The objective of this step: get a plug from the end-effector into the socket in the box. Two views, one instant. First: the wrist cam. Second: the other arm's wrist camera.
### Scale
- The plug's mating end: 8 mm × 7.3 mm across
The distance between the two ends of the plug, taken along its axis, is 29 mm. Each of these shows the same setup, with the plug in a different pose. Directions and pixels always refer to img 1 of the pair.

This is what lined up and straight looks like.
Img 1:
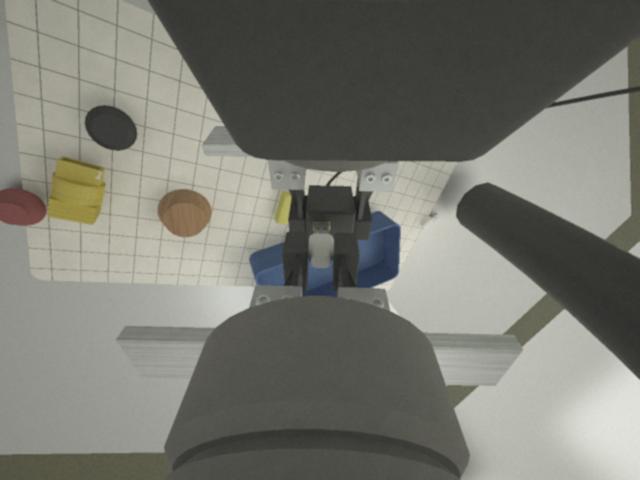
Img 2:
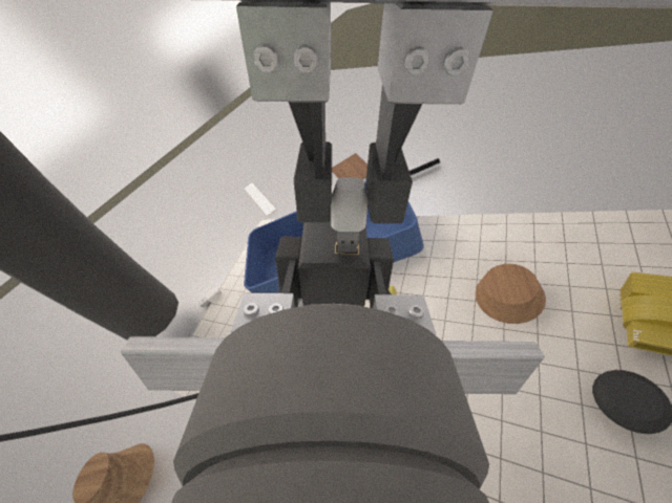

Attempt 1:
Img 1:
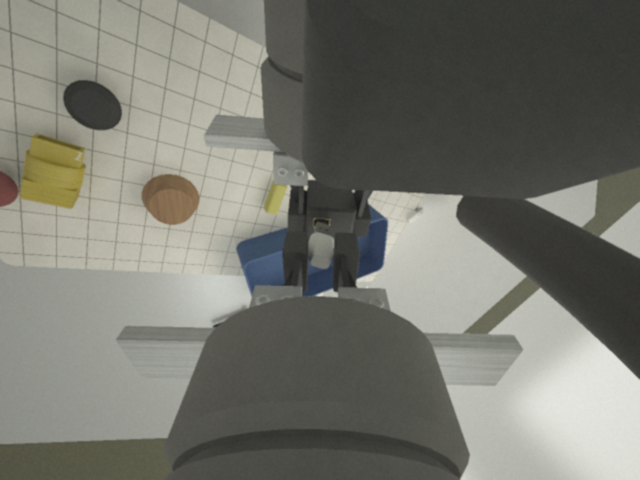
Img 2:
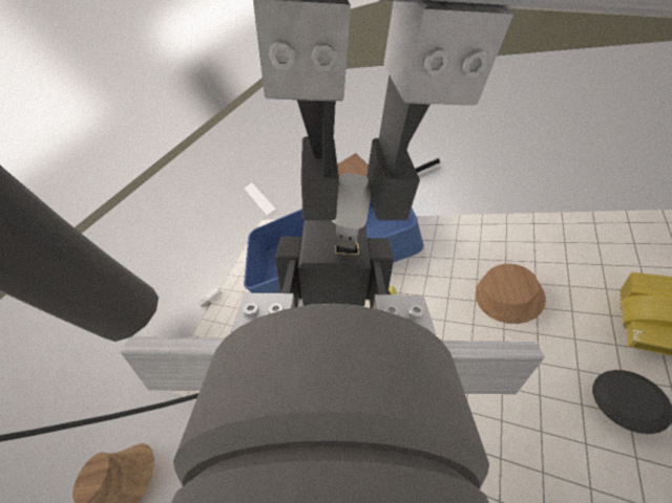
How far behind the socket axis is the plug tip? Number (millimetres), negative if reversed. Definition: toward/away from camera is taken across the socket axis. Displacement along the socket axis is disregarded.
+1.6
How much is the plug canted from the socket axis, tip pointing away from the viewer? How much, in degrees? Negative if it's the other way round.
+3
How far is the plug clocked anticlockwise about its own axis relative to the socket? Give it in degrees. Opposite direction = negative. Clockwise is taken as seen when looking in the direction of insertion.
-14
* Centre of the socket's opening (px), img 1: (321, 224)
